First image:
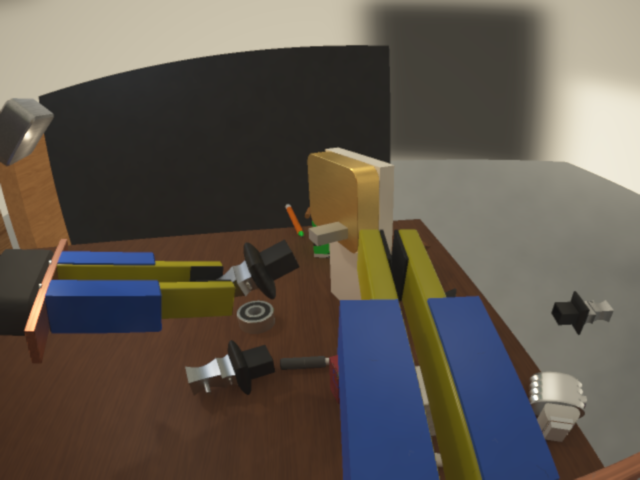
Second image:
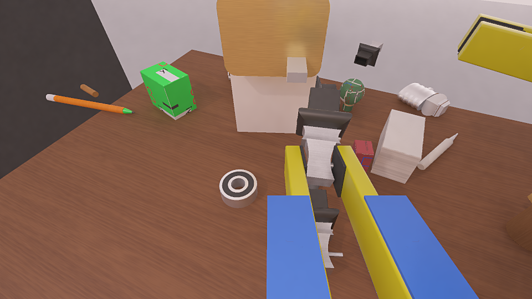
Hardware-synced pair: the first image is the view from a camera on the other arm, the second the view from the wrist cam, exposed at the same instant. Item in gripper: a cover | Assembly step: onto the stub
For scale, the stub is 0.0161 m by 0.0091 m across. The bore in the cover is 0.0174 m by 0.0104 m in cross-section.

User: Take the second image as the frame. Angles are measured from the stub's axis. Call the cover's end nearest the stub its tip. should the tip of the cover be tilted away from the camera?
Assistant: yes

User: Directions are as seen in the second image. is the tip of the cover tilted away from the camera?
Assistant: no

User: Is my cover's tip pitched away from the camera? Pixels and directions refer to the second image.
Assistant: No.

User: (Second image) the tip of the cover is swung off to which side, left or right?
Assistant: right

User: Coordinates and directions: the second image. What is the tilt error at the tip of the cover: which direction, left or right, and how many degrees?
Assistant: Right, 10°

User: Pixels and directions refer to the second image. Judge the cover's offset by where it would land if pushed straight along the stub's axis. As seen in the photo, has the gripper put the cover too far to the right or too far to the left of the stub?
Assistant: It has put it too far to the right.
